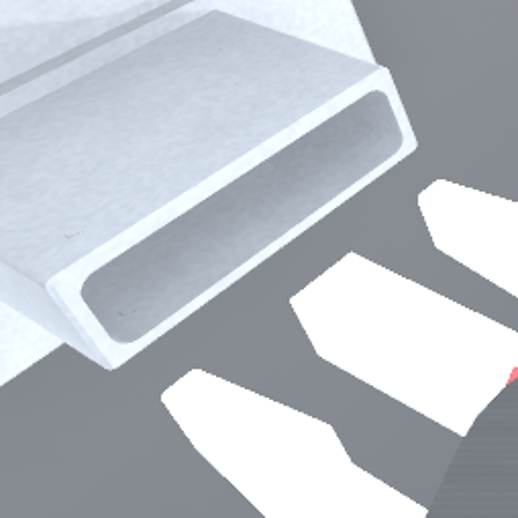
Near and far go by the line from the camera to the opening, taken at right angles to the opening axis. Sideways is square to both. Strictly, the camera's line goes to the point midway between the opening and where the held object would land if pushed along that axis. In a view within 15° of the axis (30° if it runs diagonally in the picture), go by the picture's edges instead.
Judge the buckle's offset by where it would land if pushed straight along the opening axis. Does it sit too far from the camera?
No.
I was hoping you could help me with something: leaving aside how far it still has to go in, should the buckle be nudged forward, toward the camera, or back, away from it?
back
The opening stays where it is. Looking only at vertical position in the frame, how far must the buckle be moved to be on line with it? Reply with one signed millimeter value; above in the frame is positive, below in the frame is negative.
+5 mm
